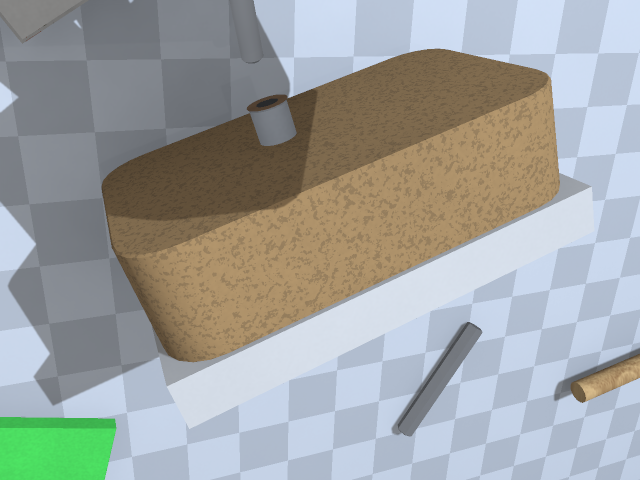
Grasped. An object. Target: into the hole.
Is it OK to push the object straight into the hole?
Not yet. Tilt the object's rear end 6° to the left and 17° further from the camera, pivoting on its tip. Then slide it straight in.
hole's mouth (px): [267, 102]
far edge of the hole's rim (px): [266, 99]
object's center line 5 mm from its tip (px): [247, 33]
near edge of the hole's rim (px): [268, 105]
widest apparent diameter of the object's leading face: 16 px
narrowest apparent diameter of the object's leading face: 8 px
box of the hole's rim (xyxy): [256, 98, 278, 107]
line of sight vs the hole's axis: 74°
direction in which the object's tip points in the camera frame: [0.10, 0.70, 0.71]
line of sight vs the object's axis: 62°
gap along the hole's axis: 8 mm
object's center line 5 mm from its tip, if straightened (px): [243, 31]
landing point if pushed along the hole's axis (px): [267, 102]
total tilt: 18°
